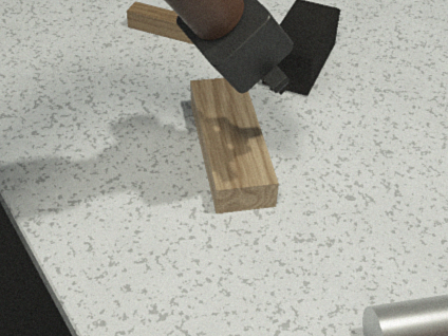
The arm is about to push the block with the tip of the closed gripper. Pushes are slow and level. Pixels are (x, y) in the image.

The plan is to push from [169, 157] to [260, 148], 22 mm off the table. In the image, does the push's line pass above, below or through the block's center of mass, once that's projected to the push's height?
Below it

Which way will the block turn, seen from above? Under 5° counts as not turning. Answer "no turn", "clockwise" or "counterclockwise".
counterclockwise
